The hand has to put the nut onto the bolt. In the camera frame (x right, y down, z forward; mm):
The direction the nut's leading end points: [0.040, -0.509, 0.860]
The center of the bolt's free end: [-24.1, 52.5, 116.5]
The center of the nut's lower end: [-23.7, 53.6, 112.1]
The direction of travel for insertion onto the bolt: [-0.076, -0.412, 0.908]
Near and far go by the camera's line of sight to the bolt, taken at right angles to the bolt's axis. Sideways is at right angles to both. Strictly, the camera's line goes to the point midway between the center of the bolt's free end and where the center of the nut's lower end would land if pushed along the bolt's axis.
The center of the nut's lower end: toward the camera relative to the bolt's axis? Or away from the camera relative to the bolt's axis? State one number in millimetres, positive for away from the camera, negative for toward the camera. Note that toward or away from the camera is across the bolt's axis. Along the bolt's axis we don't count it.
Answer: -0.9
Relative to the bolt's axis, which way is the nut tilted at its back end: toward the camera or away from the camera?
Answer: Away
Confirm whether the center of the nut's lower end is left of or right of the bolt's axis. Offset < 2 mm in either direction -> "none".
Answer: none
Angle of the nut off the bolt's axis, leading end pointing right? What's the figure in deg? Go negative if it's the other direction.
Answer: 5
